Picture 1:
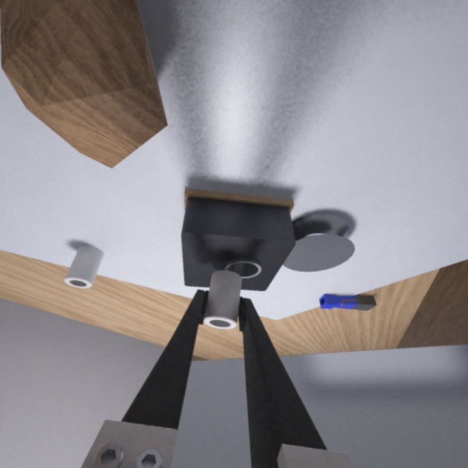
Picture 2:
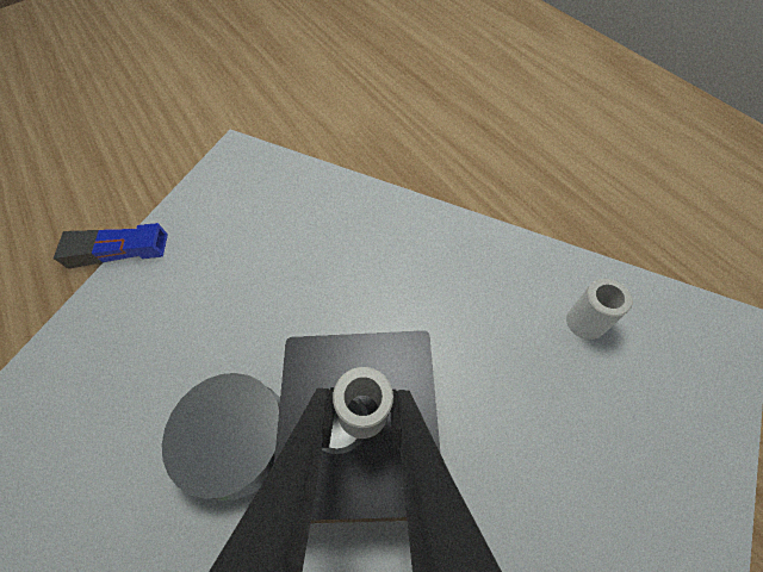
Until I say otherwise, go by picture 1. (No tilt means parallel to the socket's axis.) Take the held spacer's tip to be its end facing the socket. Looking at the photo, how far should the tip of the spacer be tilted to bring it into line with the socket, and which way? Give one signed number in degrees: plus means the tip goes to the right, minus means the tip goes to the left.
-6°

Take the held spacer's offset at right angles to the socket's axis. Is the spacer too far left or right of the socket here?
left

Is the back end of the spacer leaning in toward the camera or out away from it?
toward
